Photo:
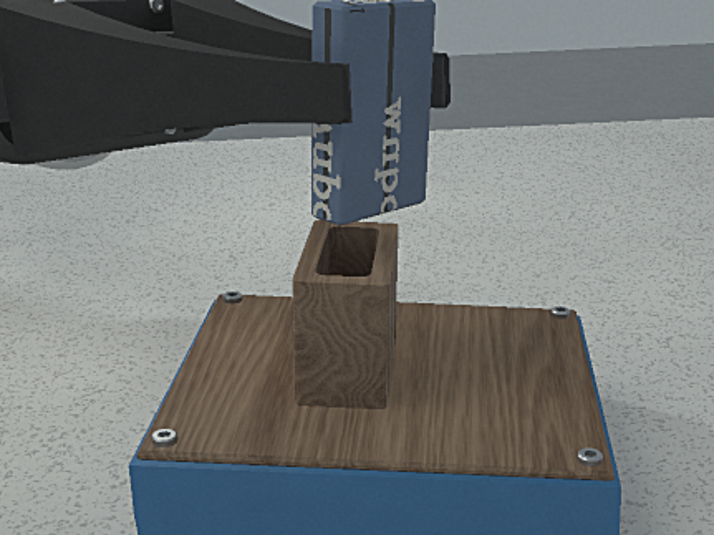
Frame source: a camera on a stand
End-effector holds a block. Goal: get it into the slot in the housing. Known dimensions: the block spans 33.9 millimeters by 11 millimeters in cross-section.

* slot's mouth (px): [349, 250]

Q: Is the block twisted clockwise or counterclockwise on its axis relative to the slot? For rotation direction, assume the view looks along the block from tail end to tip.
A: clockwise

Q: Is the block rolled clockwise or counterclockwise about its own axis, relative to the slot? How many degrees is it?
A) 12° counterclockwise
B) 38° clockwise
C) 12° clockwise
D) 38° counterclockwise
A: B
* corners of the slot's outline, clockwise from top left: [329, 225], [380, 228], [370, 277], [313, 274]

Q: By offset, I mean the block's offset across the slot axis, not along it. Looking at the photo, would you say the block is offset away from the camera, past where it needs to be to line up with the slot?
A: Yes

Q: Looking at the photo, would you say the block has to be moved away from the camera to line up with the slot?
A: No

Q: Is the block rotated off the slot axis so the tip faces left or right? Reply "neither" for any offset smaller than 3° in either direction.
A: neither

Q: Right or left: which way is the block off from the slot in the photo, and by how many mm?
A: Right, 5 mm

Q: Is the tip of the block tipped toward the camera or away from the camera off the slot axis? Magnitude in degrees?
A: toward, 2°

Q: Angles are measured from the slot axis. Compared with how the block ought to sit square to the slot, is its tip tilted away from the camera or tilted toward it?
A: Toward it
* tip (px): [370, 210]
